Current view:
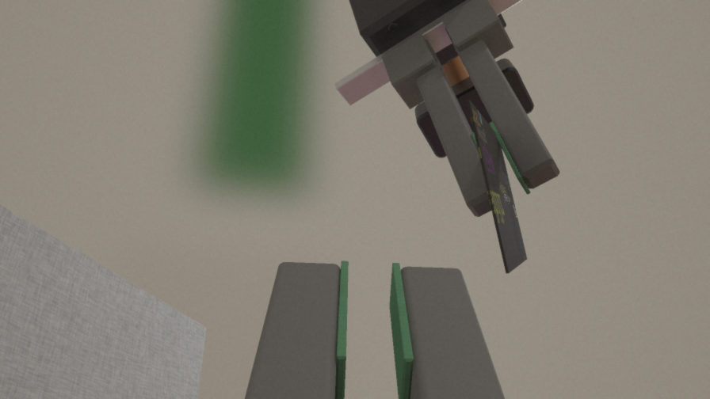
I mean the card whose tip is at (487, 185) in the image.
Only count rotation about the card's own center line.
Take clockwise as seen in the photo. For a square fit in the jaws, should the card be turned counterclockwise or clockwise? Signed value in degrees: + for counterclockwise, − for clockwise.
15
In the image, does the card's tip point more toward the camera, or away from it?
toward
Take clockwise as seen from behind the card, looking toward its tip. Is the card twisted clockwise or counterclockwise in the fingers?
counterclockwise
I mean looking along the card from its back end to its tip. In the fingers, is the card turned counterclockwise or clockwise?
counterclockwise
